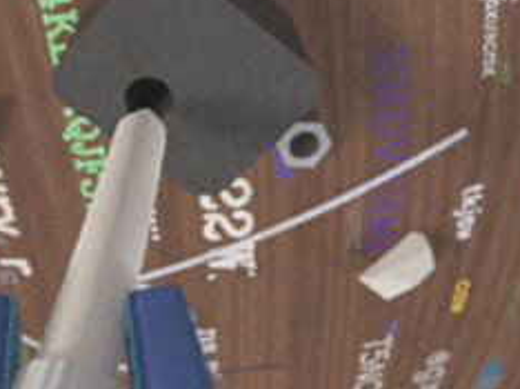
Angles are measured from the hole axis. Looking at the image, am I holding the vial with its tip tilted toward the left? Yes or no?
No
